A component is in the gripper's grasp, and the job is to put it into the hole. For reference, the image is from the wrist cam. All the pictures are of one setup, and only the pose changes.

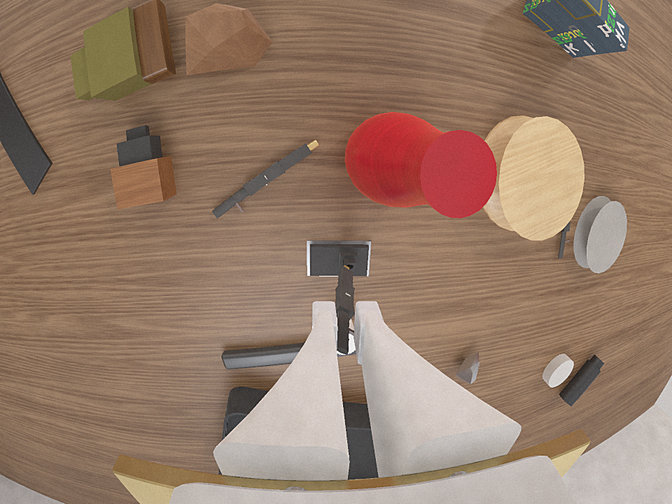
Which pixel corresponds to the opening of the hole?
(349, 267)

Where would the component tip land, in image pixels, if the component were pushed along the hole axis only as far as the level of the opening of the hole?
(346, 267)

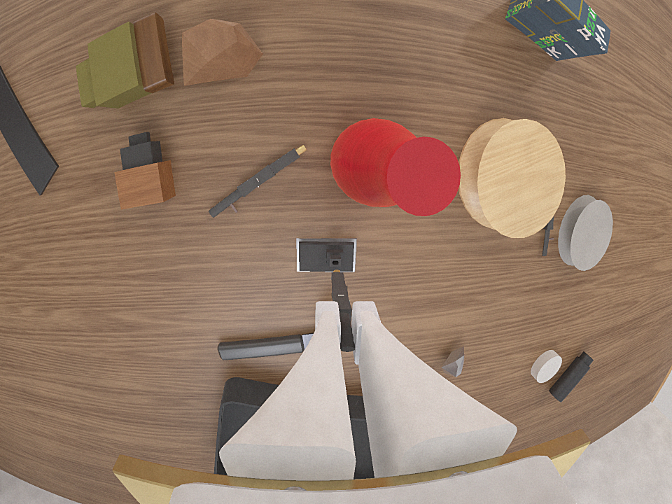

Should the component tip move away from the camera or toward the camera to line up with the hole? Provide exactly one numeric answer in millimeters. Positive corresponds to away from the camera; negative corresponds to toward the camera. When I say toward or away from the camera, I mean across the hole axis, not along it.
0

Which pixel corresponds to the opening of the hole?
(335, 262)

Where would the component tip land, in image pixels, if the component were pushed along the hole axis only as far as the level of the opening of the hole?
(335, 262)

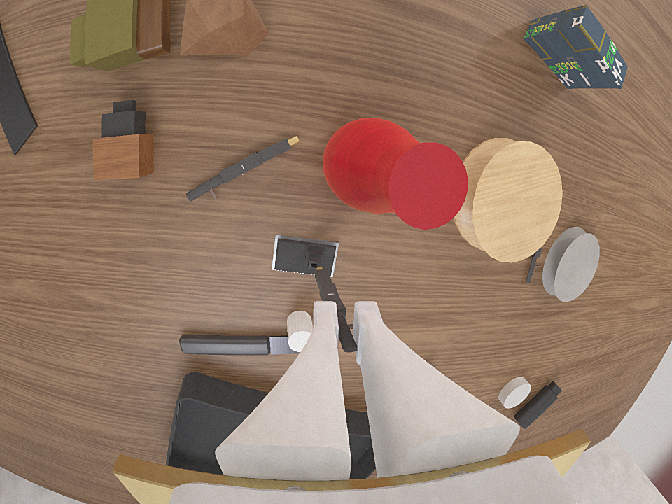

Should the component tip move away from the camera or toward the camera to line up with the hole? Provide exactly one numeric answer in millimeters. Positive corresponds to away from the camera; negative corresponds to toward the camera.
-1

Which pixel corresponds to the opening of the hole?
(314, 265)

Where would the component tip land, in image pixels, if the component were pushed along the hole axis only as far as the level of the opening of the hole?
(319, 267)

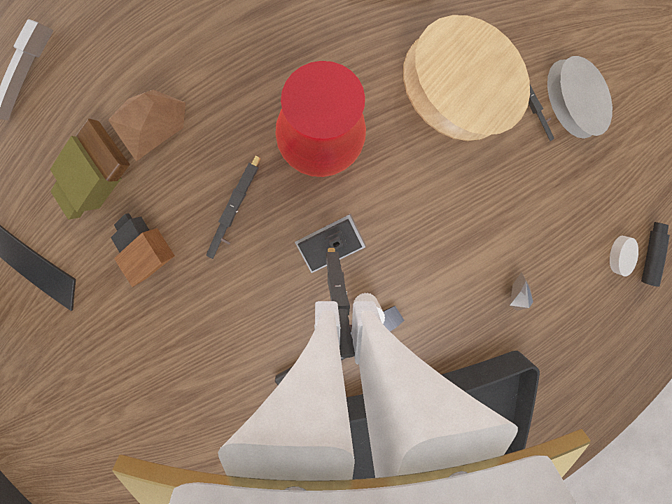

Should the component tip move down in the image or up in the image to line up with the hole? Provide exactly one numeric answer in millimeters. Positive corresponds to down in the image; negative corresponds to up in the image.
-1

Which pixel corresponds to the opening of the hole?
(336, 244)

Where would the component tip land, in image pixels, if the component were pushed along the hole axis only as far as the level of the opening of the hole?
(331, 245)
